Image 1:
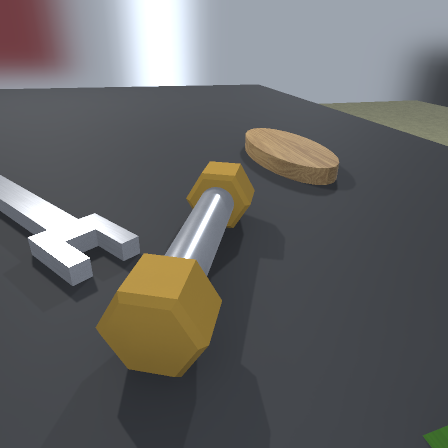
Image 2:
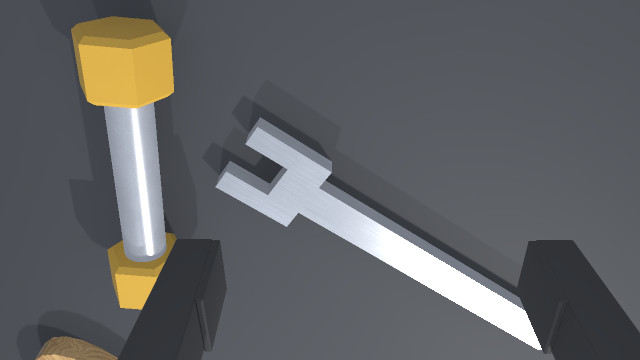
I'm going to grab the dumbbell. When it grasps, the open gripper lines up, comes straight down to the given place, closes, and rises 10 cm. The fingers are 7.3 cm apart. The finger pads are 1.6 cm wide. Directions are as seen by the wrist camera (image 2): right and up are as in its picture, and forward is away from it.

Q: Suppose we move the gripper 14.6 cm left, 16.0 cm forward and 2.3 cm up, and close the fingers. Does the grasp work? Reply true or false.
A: false

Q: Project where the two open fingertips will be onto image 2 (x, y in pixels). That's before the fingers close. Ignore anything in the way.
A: (15, 176) and (145, 176)

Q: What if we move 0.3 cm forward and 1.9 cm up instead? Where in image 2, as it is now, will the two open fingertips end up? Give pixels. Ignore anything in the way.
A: (225, 186) and (517, 186)

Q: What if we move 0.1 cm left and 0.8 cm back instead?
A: (211, 270) and (530, 271)
